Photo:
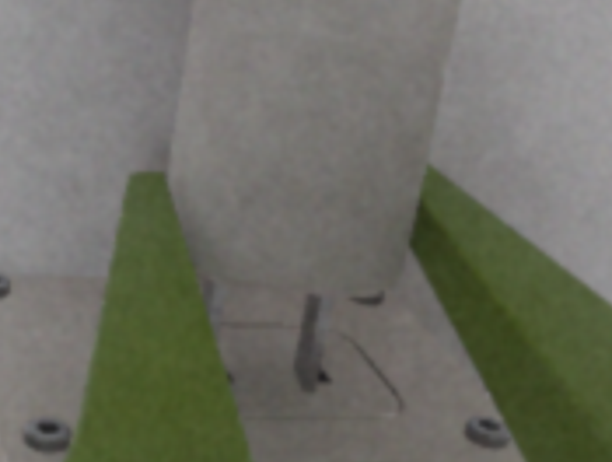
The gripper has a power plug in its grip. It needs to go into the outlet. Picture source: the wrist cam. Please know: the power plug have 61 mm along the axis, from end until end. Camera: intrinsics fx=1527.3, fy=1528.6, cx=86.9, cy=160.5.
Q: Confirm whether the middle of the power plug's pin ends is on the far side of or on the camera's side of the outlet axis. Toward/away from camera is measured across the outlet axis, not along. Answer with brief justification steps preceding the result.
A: Tip at (251, 378), outlet at (266, 369)
Gap along the axis ≈ 0.2 mm
Pushed straight in, it lands at (251, 379)
Its miss has a component of 13.3 px towards the camera
Scale that way ≈ 3.73 px/mm
Offset = 13.3 / 3.73 = 3.6 mm
=> Camera's side

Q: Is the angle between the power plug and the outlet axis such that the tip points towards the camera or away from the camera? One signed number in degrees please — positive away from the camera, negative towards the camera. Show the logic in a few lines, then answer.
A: If it were straight, the power plug would be seen about 63° from end-on
It's seen about 63° from end-on
Its back end leans 63 - 63 = 0°
=> 0

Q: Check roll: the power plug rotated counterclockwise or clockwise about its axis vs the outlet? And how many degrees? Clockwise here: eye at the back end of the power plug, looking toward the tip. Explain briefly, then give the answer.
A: Across its tip, its midline runs from (194, 373) to (309, 383)
Matched to the outlet, that would run from (196, 378) to (306, 378)
So it's rolled about 9° clockwise
=> 9° clockwise

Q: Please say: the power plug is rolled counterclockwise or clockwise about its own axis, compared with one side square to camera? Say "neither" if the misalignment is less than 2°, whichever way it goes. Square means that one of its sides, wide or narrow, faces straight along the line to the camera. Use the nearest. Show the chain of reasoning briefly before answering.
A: Across its tip, its midline runs from (194, 373) to (309, 383)
Square to the camera, that would run from (193, 366) to (310, 390)
So it's rolled about 14° counterclockwise
=> Counterclockwise

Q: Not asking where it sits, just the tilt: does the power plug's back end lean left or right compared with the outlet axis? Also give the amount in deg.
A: 0°
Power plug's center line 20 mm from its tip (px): (280, 226)
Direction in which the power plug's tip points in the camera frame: [-0.13, 0.93, 0.34]
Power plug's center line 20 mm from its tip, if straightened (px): (280, 226)
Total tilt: 0°
